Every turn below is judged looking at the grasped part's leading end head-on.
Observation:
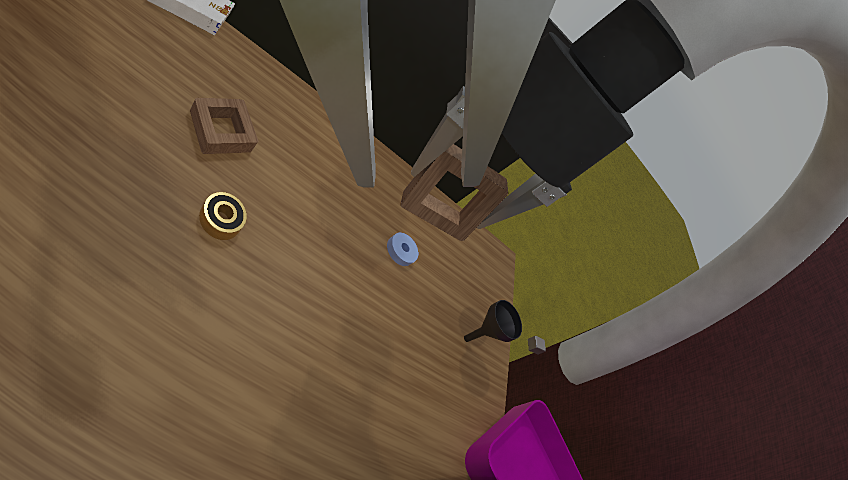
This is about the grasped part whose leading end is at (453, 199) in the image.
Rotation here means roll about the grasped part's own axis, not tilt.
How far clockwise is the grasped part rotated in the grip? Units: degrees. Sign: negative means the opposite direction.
-9.1
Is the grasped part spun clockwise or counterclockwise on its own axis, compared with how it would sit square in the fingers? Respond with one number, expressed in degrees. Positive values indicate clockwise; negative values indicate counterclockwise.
-9.1
